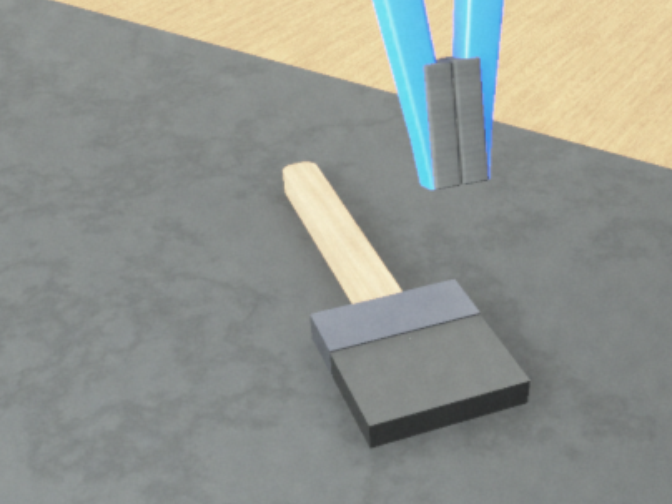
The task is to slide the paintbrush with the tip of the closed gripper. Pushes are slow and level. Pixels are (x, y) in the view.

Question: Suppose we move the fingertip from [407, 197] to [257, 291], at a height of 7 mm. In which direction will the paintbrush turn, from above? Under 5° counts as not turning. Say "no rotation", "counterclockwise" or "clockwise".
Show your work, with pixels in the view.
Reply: In the view, it goes mostly left.
The center of mass is at [384, 309].
The push's line passes above the center of mass.
Pushing left, above the center of mass, turns it counterclockwise.
Answer: counterclockwise
